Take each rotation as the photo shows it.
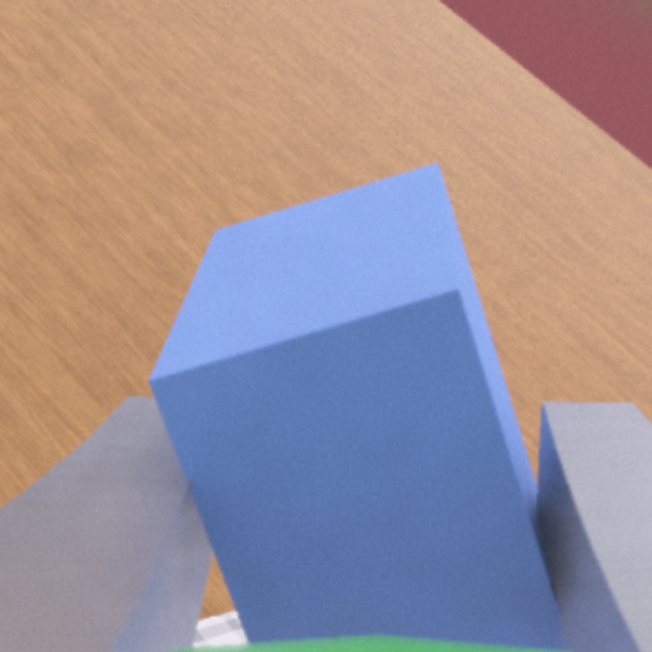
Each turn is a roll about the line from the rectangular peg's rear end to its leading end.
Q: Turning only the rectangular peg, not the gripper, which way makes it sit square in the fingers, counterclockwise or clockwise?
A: clockwise
